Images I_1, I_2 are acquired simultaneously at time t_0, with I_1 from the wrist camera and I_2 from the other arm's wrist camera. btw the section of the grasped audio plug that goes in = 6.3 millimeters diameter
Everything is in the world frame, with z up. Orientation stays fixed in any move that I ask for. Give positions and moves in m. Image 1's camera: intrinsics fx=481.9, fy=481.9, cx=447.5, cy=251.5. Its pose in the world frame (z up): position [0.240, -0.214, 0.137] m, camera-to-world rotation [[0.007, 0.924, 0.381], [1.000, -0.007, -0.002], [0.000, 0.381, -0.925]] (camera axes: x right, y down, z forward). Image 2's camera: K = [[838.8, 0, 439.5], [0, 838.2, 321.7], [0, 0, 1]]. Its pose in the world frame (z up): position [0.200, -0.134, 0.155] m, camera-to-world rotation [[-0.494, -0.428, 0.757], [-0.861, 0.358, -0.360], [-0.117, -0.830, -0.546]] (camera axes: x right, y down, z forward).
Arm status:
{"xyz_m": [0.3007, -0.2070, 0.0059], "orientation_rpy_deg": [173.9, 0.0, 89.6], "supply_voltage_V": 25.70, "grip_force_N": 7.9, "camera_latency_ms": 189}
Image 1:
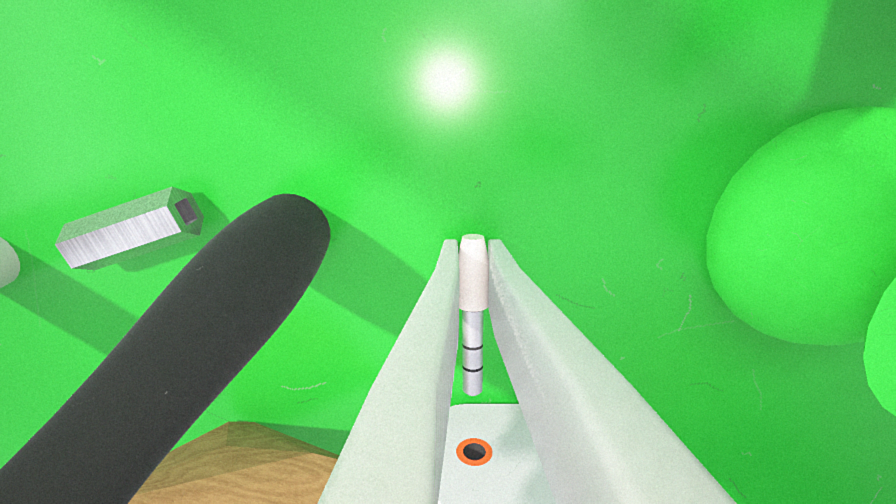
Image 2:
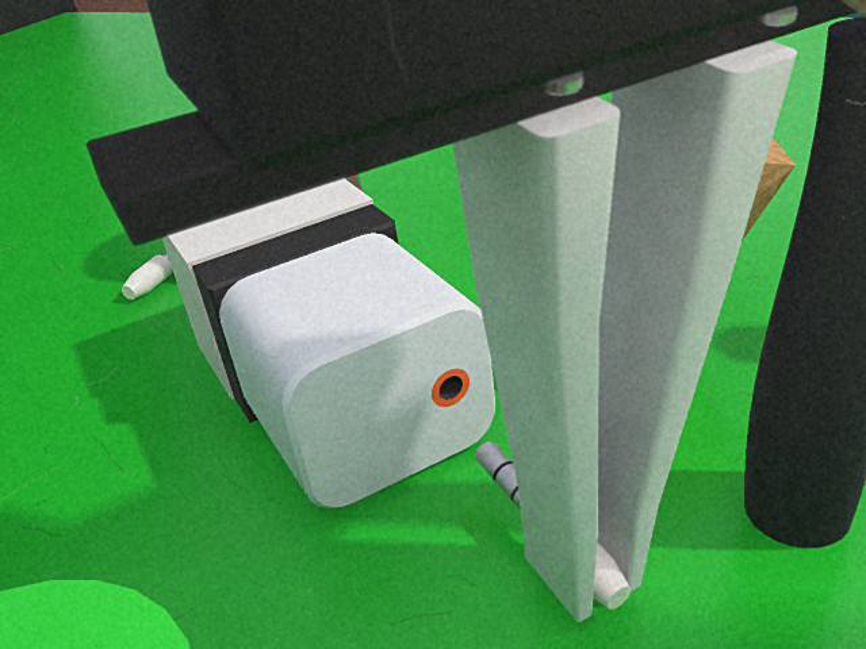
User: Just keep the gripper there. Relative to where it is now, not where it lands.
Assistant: [0.0000, 0.0000, 0.0000]
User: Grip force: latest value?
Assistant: 7.9 N
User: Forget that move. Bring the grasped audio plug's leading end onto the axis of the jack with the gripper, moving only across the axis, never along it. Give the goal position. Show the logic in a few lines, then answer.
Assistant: Now at [0.3007, -0.2070, 0.0059]
Move by [0.0000, 0.0002, 0.0112]
x: 0.3007 + 0.0000 = 0.3007
y: -0.2070 + 0.0002 = -0.2068
z: 0.0059 + 0.0112 = 0.0171
Final answer: [0.3007, -0.2068, 0.0171]
